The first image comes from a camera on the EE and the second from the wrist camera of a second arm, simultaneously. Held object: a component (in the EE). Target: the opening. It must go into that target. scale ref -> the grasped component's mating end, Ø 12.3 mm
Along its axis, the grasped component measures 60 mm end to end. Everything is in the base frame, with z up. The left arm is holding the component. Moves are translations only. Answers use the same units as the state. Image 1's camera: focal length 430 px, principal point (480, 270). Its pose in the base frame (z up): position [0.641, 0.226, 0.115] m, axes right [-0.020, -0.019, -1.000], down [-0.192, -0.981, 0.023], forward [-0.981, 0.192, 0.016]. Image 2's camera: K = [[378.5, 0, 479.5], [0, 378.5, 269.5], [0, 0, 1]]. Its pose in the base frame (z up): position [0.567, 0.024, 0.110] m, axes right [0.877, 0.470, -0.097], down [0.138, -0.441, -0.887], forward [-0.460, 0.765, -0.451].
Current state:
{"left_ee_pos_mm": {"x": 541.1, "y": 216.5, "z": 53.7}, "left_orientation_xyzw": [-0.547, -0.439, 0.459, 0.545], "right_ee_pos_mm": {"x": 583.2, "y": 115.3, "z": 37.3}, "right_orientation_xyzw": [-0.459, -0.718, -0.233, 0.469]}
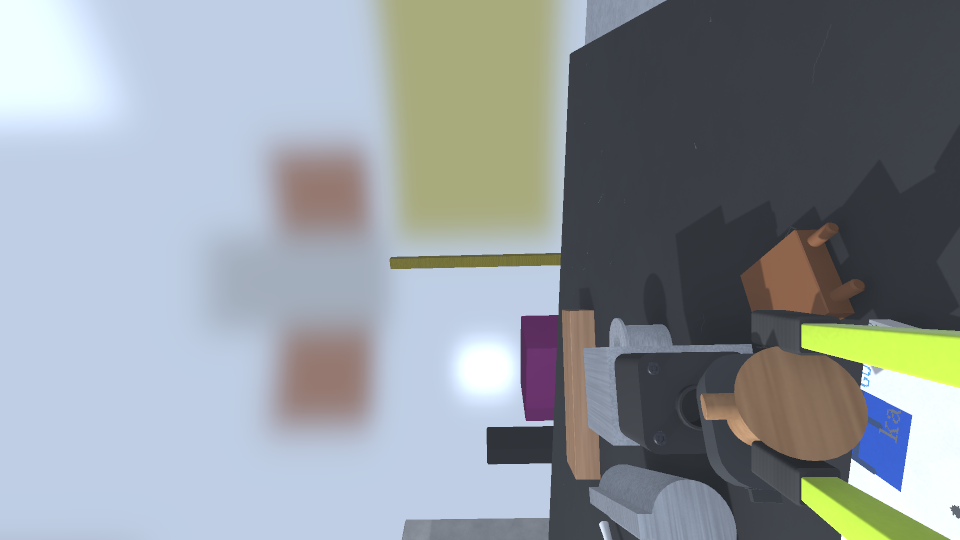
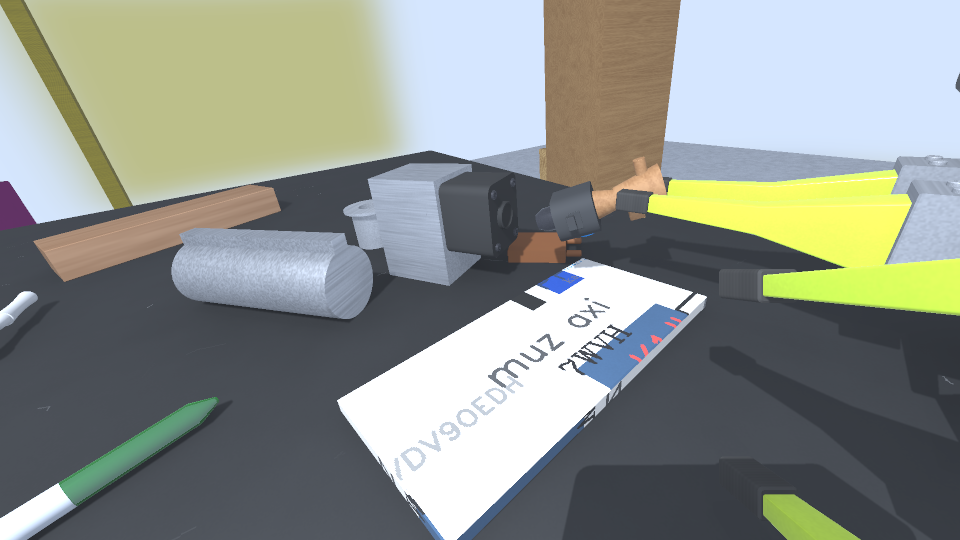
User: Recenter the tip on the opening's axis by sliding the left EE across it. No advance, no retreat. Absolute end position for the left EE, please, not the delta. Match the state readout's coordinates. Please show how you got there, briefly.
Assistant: Now at {"x": 541.1, "y": 216.5, "z": 53.7}
Move by {"x": 0.0, "y": 3.8, "z": 0.9}
x: 541.1 + 0.0 = 541.1
y: 216.5 + 3.8 = 220.3
z: 53.7 + 0.9 = 54.6
Final answer: {"x": 541.1, "y": 220.3, "z": 54.6}
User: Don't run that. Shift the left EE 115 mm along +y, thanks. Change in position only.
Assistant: {"x": 0.0, "y": 115.0, "z": 0.0}
